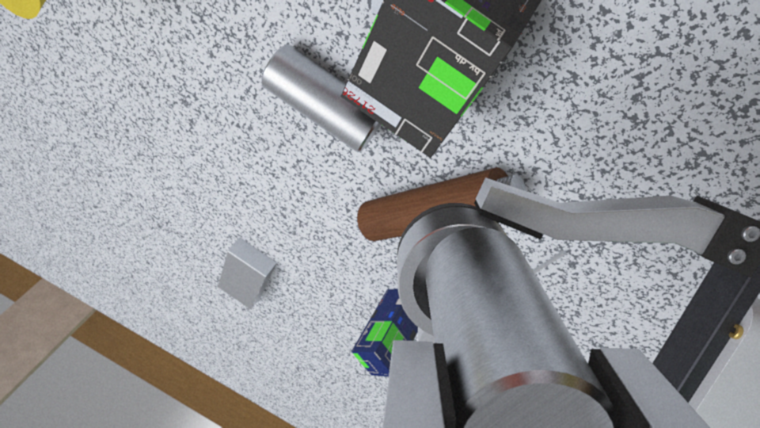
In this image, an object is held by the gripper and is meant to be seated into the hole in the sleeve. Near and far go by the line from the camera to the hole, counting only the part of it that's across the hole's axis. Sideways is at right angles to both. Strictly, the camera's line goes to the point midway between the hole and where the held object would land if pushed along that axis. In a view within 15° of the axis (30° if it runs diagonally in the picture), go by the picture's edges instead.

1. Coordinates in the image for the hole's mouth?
(461, 285)
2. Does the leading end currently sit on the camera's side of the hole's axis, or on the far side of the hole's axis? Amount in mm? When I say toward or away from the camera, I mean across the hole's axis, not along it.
5 mm to the camera's side
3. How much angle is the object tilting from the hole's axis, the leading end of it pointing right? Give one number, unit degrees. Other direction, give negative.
1
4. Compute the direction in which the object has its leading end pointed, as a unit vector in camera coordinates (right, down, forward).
[0.02, -0.33, 0.95]
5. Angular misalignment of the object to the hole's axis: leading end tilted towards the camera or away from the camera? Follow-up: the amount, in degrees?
2 degrees towards
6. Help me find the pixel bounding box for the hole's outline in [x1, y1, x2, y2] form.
[413, 239, 510, 328]
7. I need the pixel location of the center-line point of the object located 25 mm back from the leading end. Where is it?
(489, 314)
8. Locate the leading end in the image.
(474, 272)
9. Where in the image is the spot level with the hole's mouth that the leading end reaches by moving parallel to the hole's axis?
(472, 264)
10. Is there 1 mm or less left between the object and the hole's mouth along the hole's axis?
no
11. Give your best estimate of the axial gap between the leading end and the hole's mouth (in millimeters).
6
